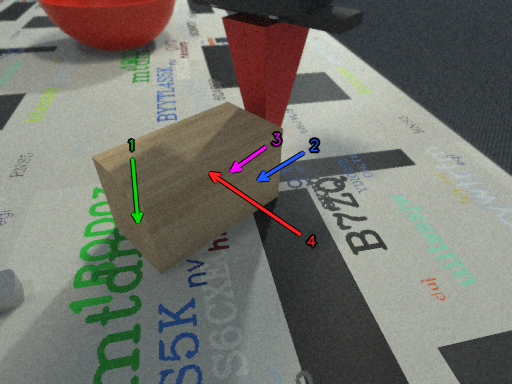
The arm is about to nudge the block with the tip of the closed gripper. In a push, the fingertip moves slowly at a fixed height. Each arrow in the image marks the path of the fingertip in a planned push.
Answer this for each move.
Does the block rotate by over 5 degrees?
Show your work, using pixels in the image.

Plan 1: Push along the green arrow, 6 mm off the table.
Center of mass: (198, 179)
Path: (132, 159) to (138, 221)
Looking along the push, its line passes 34 mm right of the center of mass.
Pushing on the right turns it counterclockwise.
Answer: Yes
